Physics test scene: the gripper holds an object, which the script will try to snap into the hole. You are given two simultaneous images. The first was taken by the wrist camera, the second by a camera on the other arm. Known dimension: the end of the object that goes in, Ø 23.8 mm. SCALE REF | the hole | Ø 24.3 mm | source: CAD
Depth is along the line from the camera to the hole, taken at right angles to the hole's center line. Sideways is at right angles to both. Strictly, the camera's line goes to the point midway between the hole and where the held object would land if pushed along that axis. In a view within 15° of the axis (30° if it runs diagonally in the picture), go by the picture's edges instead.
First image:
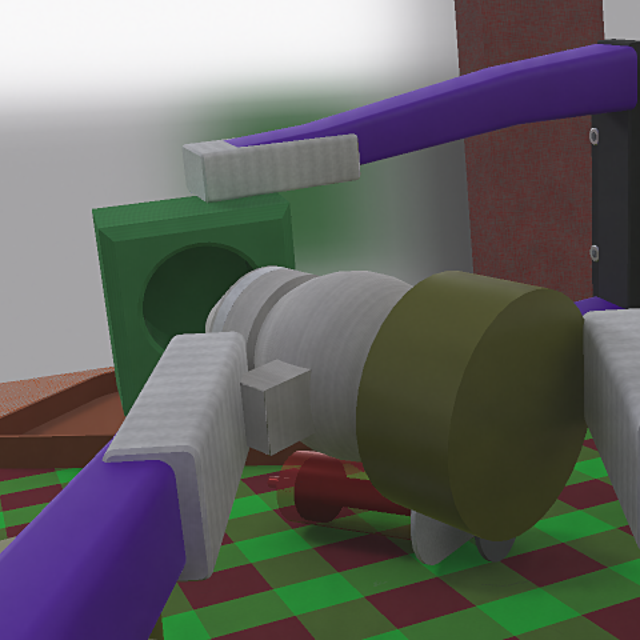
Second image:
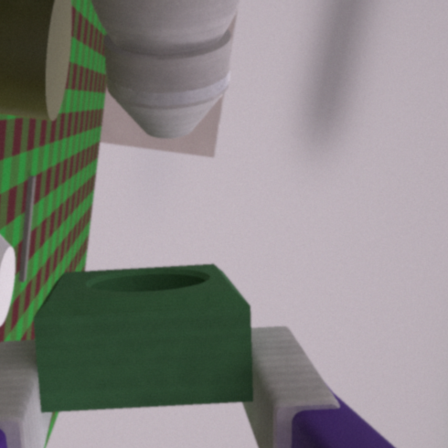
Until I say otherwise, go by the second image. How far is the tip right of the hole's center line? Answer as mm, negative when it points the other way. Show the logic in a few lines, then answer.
Tip at x=168, y=127, hole at x=147, y=279
Gap along the axis ≈ 31.1 mm
Pushed straight in, it lands at x=175, y=277
Its miss has a component of 28.1 px right
Scale that way ≈ 4.75 px/mm
Offset = 28.1 / 4.75 = 5.9 mm
=> 5.9

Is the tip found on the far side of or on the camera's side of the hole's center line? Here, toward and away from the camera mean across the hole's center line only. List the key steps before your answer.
The second image: tip at x=168, y=127, hole at x=147, y=279
The first image: tip at x=229, y=326, hole at x=205, y=305
Let g be the gap along the axis, d the offset away from the second image's camera, and s the offset to the right in the second image
s ≈ 5.9 mm
In the second image it looks 30.7 mm out along the axis: 0.98 g + 0.17 d = 30.7
In the first image it looks 1.8 mm across the axis (right is positive): -0.92 d + 0.4 s = 1.8
Solving: g = 31.2 mm, d = 0.6 mm
=> Far side

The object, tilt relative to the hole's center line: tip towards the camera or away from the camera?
Away

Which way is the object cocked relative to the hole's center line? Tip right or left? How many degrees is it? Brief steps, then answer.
Tip at x=168, y=127
20 mm back along its center line: x=166, y=28
If it were straight, that would be at x=163, y=24
The difference has a component of 2.0 px right
At about 5.21 px/mm, that's 2.0 / 5.21 = 0.4 mm
Its rear end leans asin(0.4 / 20) = 1° that way, so its tip points left
=> 1° left
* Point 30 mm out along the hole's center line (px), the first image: x=234, y=355
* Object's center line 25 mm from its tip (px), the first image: x=331, y=356
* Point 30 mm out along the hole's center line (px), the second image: x=139, y=134
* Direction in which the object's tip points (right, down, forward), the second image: [0.05, 0.79, 0.61]
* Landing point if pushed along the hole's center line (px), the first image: x=199, y=277
